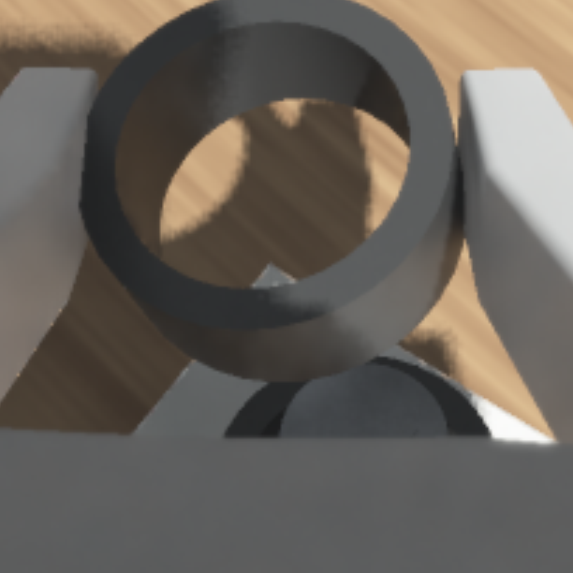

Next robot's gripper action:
Tilt the held ring's upper end 10.0° to the right, pivoting on its leading end. Move the held ring 8 mm to the right and 19 mm toward the viewer. Then guide it straight on.

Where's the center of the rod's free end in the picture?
(364, 441)

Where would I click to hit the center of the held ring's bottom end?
(292, 217)

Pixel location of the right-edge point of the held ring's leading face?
(467, 206)

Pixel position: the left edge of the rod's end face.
(279, 440)

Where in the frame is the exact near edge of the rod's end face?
(363, 522)

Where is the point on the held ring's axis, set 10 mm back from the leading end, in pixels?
(271, 173)

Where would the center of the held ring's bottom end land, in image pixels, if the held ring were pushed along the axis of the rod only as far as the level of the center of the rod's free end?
(294, 269)
